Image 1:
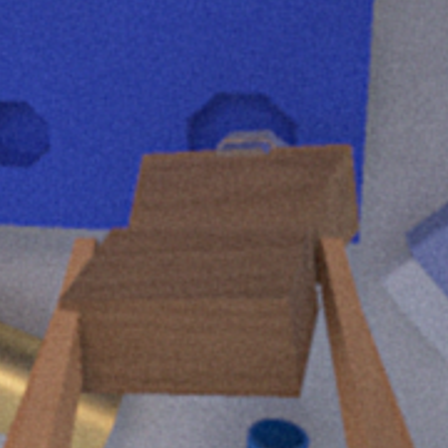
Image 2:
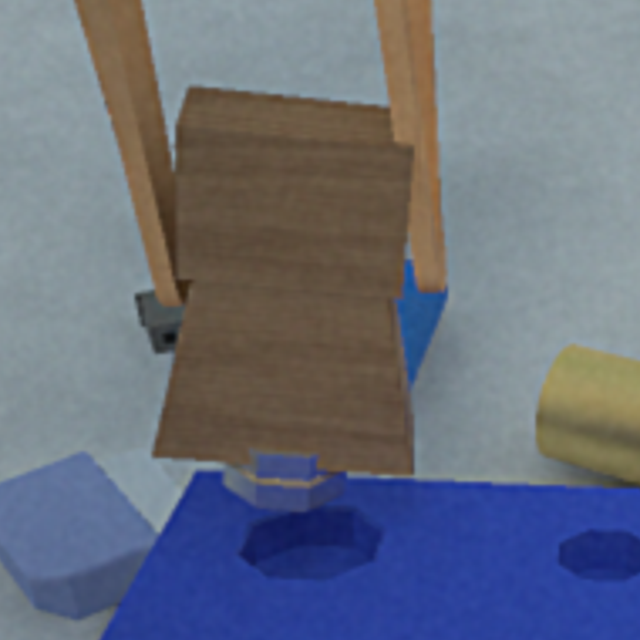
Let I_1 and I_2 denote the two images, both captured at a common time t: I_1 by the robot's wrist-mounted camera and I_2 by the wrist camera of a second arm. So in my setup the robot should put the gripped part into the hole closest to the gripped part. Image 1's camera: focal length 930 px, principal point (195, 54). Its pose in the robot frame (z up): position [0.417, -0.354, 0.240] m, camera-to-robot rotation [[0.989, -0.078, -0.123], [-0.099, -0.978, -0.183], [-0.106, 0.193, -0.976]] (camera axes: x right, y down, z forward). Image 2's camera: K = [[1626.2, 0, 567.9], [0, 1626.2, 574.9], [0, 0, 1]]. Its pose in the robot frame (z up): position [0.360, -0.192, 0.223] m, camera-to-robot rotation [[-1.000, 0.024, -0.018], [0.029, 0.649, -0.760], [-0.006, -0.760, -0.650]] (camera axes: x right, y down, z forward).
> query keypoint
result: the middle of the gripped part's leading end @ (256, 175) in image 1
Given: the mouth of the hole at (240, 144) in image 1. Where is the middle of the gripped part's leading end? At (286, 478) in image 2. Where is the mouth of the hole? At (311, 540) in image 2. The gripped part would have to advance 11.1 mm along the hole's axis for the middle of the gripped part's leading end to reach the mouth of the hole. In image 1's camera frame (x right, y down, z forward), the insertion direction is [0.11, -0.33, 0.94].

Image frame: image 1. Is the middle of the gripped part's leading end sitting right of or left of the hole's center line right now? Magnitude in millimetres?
right, 4 mm

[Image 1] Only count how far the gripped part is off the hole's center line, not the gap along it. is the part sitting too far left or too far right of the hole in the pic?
too far right

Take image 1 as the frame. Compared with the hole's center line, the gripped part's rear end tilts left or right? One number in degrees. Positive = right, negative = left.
-8.0

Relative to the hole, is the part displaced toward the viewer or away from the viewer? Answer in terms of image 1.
Away from the viewer

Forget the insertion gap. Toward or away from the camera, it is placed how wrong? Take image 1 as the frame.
Too far away from the camera

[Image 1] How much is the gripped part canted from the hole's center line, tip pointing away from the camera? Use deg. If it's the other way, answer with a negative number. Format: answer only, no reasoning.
2.6

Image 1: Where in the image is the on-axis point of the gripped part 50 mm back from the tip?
(200, 297)

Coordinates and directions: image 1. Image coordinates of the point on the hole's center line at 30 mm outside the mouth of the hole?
(231, 210)

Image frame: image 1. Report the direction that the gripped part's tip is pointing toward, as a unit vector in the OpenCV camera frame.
[0.24, -0.26, 0.93]

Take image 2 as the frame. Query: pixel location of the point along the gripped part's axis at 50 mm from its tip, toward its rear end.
(296, 207)

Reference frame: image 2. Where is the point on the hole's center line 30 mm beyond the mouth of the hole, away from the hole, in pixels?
(296, 384)

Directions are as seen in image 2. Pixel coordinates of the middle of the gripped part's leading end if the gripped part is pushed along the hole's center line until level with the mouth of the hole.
(291, 533)

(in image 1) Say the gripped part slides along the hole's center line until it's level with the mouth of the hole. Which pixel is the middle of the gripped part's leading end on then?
(258, 153)

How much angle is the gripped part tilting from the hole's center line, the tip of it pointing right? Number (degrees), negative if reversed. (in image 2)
-6.6

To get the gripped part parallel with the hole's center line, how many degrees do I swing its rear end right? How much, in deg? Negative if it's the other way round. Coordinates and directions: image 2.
-6.6

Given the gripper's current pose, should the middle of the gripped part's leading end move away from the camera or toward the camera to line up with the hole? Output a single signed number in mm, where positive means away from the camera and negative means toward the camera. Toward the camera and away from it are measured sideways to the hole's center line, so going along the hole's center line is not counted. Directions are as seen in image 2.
-3

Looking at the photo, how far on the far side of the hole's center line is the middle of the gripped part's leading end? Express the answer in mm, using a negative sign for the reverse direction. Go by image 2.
3
